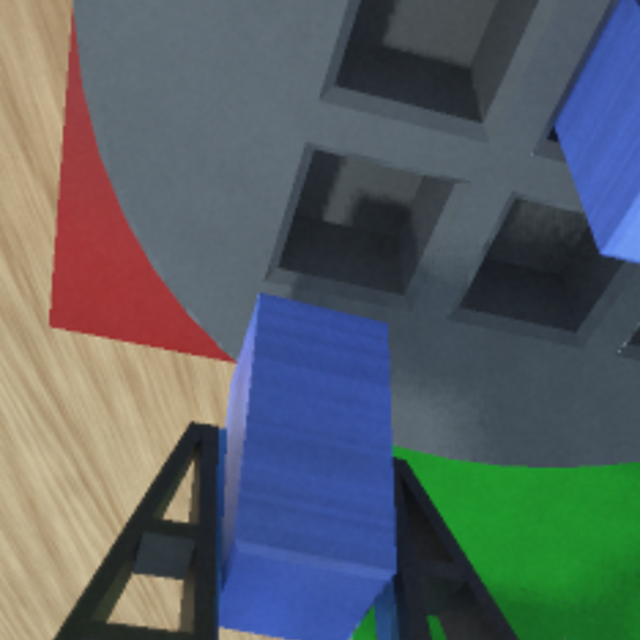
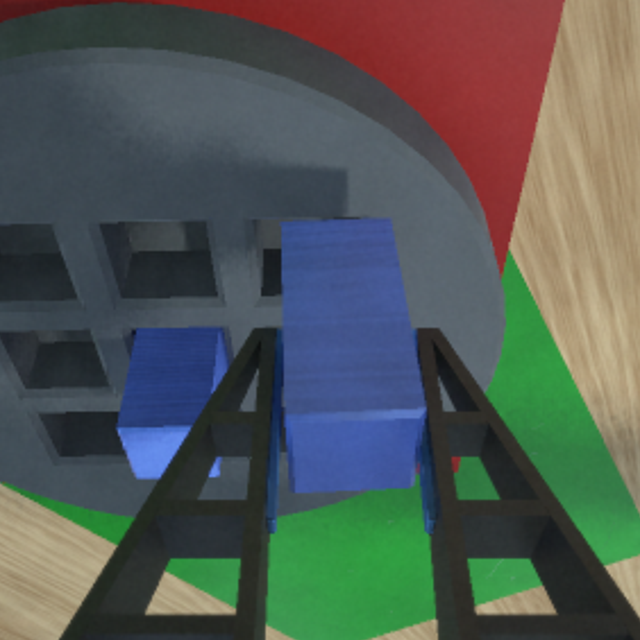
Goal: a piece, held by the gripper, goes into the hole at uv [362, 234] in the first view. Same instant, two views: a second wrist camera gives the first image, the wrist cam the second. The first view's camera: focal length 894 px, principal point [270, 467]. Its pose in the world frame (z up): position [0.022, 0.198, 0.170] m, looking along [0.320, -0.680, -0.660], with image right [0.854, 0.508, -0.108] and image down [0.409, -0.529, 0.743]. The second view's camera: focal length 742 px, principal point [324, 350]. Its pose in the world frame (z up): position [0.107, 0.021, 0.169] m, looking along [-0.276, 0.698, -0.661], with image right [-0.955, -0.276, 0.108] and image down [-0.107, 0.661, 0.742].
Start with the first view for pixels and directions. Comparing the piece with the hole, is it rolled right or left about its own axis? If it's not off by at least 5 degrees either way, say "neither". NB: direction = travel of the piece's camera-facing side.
neither

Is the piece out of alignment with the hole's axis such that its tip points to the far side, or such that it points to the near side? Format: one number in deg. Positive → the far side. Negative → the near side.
-1

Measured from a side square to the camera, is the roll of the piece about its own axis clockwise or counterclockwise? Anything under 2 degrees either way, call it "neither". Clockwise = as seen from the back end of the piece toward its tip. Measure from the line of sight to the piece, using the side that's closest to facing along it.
clockwise

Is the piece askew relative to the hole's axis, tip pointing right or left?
right

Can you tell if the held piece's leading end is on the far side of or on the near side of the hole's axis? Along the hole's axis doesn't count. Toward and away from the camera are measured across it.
far side

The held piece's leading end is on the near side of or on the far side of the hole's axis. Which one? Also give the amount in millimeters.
far side, 11.7 mm
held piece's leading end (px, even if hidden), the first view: [306, 350]
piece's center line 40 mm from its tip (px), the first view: [295, 552]
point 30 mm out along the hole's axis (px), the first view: [372, 358]
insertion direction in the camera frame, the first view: [0.02, -0.76, 0.65]
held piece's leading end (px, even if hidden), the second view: [335, 258]
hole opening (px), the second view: [308, 264]
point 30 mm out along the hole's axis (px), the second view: [308, 363]
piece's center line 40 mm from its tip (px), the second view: [350, 416]
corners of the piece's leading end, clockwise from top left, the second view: [285, 222], [384, 219], [379, 292], [289, 295]
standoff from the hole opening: 14.7 mm
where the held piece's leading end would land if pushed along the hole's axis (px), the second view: [333, 213]
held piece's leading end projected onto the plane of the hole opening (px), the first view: [305, 293]
